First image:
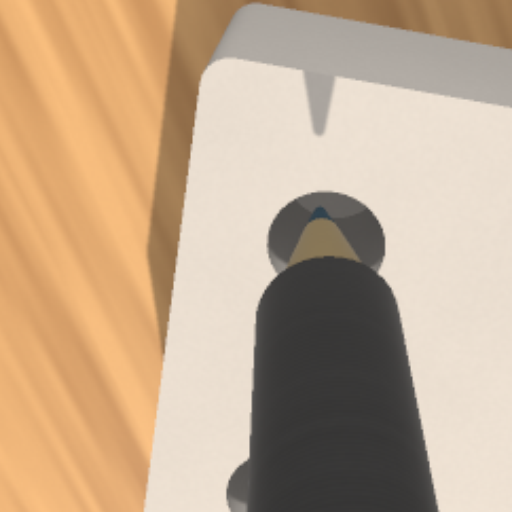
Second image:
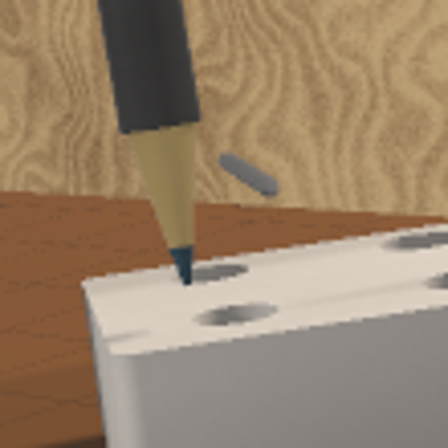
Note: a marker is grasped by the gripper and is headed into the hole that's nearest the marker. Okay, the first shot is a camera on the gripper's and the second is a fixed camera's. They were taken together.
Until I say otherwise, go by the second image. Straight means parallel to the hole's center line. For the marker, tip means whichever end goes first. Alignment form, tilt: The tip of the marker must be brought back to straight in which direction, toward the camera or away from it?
The tip must be brought back 5° away from the camera.

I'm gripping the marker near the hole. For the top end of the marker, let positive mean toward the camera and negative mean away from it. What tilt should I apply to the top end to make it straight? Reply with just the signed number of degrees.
5

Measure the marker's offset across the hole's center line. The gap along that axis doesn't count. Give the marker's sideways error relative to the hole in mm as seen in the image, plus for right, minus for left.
-7 mm

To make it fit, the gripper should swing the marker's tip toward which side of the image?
Left

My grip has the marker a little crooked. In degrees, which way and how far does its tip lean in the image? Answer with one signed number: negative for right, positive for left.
-2°

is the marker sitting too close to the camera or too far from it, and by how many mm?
too close to the camera, 2 mm

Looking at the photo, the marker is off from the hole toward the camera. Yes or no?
Yes

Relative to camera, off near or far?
Near
